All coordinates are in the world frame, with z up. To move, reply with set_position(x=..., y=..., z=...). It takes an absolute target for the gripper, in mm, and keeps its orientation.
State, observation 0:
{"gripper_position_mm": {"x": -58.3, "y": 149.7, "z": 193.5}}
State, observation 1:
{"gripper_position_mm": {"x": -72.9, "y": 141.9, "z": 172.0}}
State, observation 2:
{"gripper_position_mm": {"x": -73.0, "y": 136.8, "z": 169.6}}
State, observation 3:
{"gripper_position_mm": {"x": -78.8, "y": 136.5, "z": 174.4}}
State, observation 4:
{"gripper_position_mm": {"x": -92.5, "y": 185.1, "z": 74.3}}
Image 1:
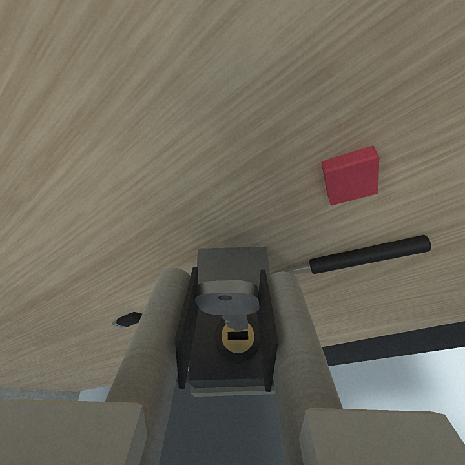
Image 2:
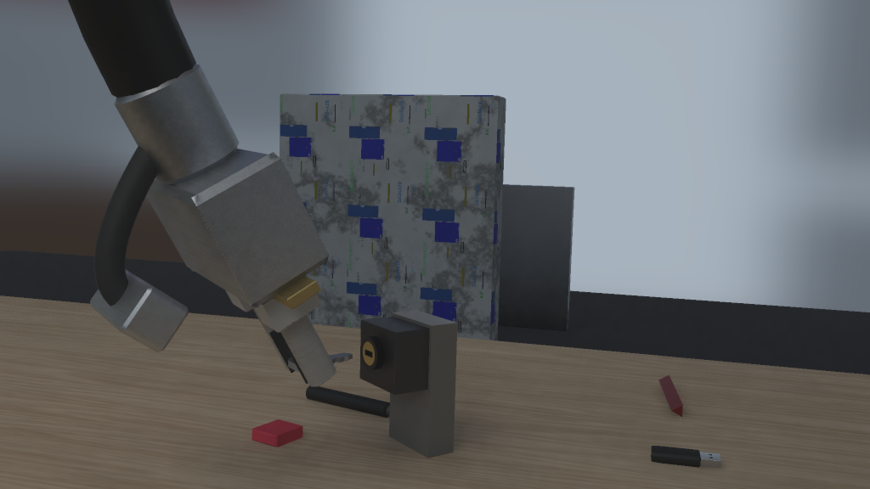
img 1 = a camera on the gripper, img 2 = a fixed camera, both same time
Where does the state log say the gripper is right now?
{"x": -92.5, "y": 185.1, "z": 74.3}

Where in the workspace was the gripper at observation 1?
{"x": -72.9, "y": 141.9, "z": 172.0}

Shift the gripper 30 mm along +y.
set_position(x=-92.5, y=215.1, z=74.3)
